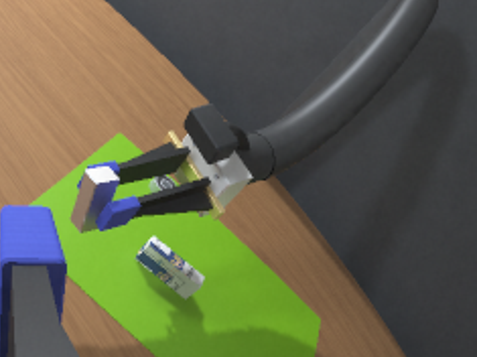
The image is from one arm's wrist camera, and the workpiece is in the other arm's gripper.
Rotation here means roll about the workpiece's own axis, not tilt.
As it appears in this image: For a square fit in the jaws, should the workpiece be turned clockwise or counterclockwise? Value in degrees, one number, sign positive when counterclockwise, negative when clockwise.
-16.5
